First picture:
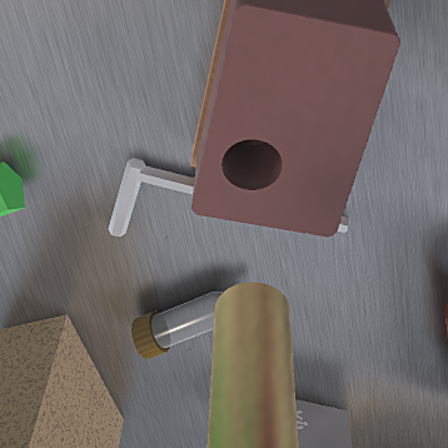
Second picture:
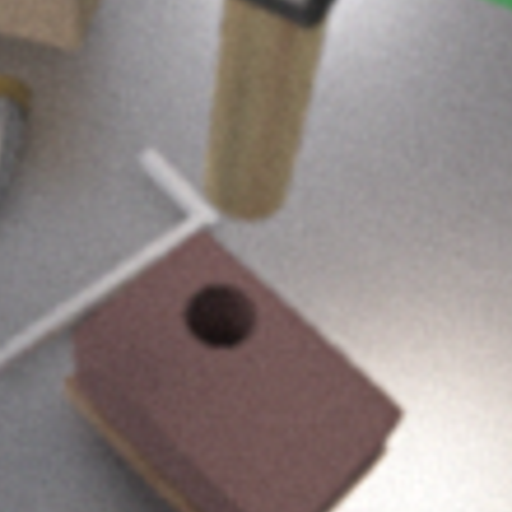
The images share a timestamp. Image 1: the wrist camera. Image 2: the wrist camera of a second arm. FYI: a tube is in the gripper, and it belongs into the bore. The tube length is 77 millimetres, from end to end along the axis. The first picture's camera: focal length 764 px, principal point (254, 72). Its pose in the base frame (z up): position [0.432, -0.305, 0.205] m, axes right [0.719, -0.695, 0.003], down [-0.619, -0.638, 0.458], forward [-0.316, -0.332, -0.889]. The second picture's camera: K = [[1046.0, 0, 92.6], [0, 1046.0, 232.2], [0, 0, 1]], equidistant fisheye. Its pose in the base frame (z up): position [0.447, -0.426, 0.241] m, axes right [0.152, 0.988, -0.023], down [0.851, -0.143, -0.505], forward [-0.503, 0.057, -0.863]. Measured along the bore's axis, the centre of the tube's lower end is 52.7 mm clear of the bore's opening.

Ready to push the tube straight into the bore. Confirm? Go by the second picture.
Yes. It's lined up and straight, so push it straight in.

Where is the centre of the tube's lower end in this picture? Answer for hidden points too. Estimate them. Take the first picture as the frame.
(252, 310)

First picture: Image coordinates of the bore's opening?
(252, 165)

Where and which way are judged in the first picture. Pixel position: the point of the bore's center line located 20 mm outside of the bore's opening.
(252, 211)

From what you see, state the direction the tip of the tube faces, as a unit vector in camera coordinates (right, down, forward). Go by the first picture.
[-0.01, -0.46, 0.89]

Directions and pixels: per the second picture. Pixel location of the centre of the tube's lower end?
(246, 184)

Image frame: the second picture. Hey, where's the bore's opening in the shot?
(220, 316)

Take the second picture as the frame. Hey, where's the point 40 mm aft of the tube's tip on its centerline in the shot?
(272, 33)

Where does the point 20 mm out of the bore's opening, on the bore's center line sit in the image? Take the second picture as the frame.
(229, 272)

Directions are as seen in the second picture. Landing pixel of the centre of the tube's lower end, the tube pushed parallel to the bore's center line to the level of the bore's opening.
(221, 316)

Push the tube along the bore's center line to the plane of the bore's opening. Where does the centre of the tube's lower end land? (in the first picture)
(252, 164)

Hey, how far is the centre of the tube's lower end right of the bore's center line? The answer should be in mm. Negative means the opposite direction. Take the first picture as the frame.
0

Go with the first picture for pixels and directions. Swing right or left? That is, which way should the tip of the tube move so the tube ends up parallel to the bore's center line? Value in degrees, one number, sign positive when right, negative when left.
0
